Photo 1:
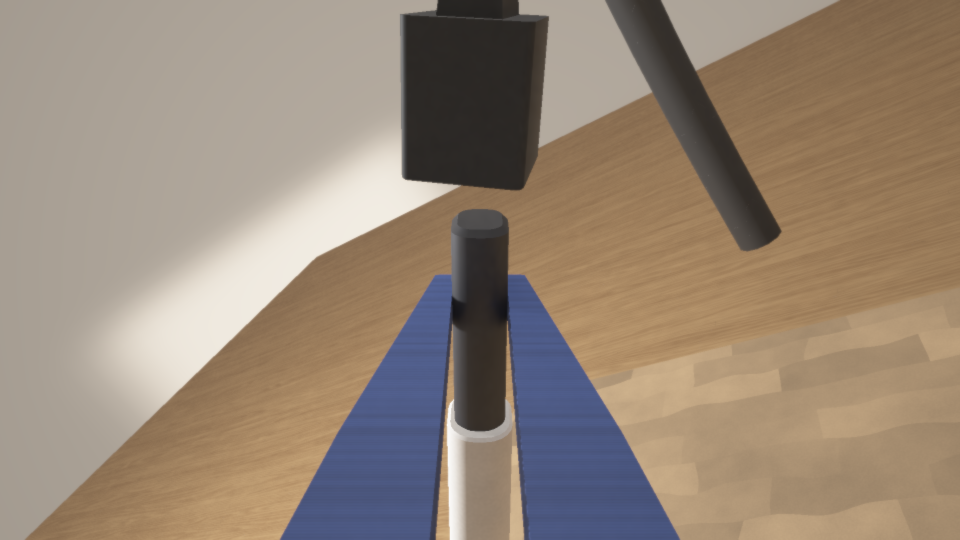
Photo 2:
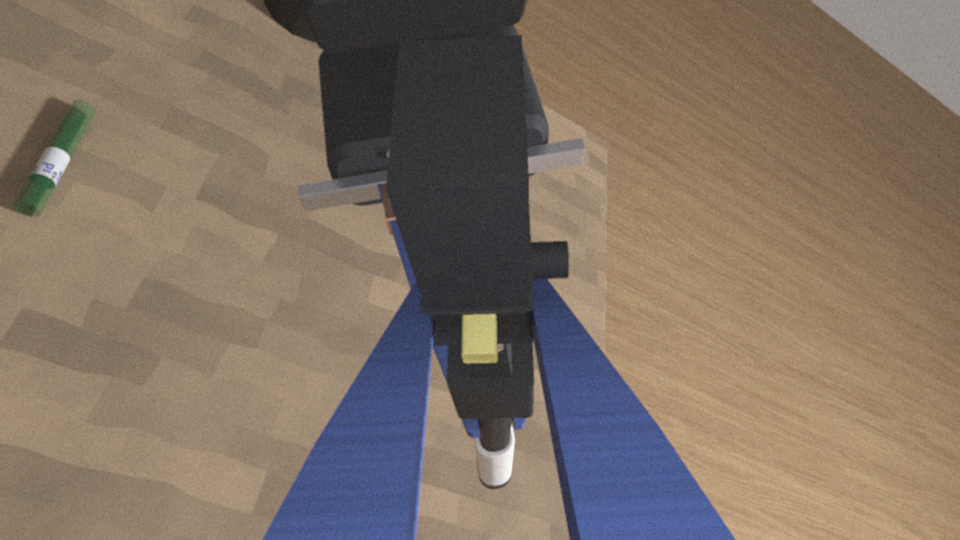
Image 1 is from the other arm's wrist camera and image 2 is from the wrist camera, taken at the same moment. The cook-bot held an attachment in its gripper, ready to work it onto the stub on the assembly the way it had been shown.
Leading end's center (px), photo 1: (474, 167)
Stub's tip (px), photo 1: (480, 218)
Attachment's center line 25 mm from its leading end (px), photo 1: (480, 10)
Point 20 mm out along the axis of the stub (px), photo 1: (480, 105)
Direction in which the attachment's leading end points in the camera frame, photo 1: [-0.04, 0.91, 0.42]
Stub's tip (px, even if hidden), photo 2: (492, 393)
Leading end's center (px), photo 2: (494, 375)
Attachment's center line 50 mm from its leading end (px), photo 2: (483, 288)
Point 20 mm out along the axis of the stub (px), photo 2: (492, 369)
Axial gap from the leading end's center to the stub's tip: 9.9 mm
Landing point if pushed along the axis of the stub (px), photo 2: (494, 387)
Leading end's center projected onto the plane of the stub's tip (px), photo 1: (474, 221)
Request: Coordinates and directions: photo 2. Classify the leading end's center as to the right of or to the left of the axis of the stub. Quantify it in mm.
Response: Right, 0.6 mm
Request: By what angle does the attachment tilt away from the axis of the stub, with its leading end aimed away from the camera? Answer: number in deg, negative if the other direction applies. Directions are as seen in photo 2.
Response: -0.8
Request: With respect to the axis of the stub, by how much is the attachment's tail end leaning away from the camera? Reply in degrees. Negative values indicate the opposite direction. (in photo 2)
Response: 0.8
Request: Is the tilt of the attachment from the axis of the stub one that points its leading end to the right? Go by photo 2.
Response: Yes
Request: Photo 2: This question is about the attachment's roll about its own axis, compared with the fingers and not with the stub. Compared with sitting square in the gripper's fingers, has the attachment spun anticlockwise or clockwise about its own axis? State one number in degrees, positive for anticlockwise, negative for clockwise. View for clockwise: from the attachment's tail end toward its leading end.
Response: -2.2
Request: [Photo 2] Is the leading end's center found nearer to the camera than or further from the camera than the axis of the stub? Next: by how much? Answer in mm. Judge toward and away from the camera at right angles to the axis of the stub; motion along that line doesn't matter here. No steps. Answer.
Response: Further, 1.8 mm
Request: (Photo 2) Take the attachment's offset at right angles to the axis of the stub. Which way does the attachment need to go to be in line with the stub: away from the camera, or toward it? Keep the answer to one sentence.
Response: It needs to go toward the camera.
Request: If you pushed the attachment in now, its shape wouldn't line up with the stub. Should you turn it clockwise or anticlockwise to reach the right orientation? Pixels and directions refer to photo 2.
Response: Turn it anticlockwise.
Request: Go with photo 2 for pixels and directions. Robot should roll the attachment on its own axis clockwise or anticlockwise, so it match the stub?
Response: anticlockwise
